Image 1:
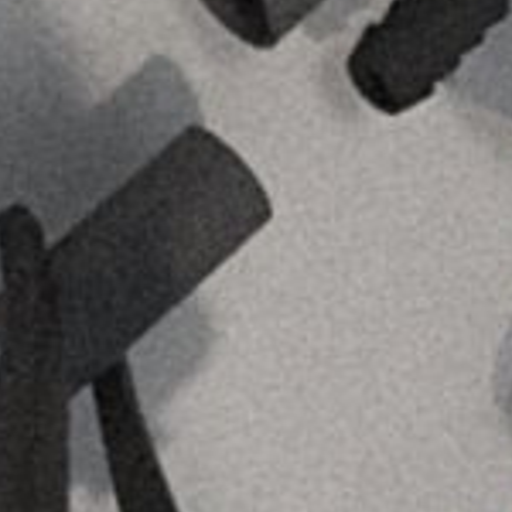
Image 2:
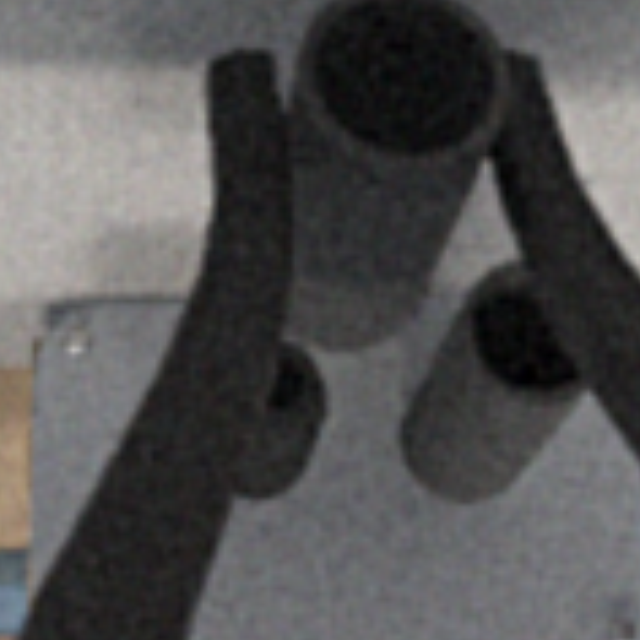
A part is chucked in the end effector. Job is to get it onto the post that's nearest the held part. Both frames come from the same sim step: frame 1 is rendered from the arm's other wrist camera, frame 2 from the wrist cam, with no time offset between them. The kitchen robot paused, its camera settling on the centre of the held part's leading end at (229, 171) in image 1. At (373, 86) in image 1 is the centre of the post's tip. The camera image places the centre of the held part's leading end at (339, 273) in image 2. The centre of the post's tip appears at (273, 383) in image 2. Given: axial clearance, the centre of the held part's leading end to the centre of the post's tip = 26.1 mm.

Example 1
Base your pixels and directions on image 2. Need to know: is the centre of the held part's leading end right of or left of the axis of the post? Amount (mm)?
right, 3.5 mm
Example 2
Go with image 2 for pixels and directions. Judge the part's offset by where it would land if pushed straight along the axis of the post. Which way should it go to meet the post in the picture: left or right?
Left
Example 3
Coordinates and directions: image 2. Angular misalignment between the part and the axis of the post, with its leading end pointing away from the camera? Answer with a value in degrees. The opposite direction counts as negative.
+0.3
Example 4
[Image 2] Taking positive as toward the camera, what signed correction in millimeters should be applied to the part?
+4.1 mm
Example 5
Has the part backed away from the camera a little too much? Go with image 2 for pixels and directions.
Yes
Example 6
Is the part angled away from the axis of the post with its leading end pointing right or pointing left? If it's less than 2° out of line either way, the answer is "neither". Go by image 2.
neither
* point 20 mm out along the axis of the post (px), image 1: (283, 173)
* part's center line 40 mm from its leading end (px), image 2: (403, 78)
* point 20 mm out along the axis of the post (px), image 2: (290, 320)
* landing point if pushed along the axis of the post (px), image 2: (311, 360)
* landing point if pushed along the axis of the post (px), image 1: (351, 57)
